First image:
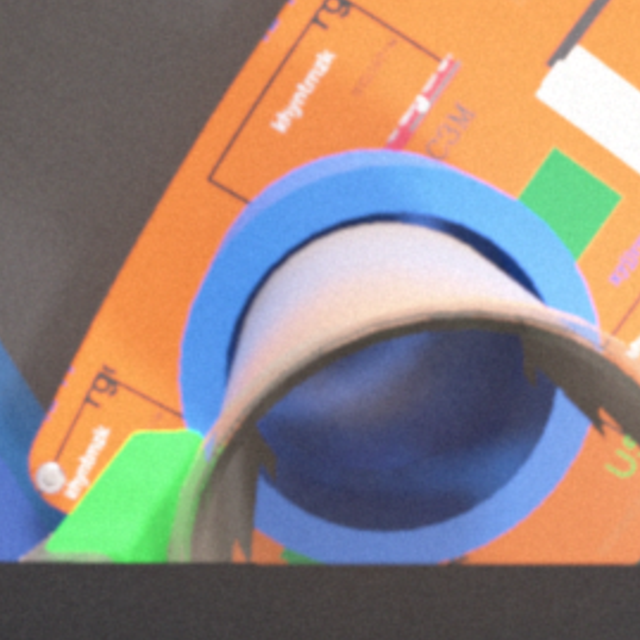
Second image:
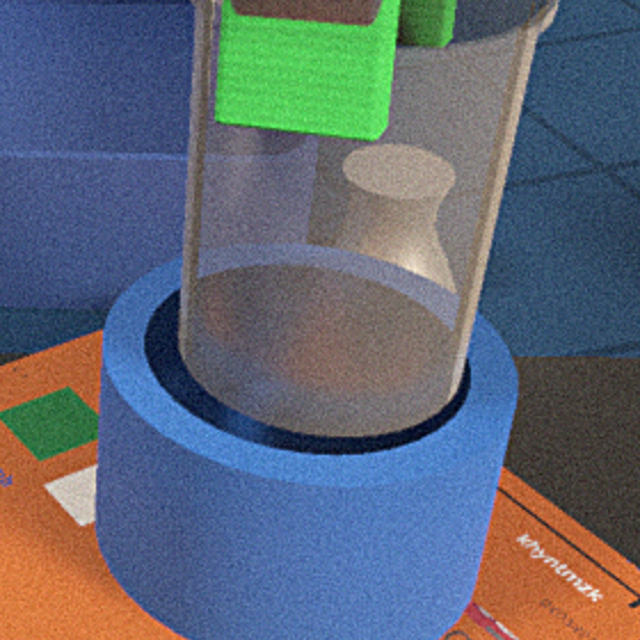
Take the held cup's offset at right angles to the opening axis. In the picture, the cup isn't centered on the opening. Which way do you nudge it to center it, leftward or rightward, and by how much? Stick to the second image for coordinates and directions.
Leftward, 2 mm
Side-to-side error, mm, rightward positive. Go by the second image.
2 mm
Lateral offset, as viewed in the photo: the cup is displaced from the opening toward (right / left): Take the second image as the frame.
Right
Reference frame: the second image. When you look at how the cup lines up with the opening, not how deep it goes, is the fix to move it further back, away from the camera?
No
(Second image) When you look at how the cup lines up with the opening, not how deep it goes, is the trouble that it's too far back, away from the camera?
Yes
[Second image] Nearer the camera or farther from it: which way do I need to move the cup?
Nearer the camera.
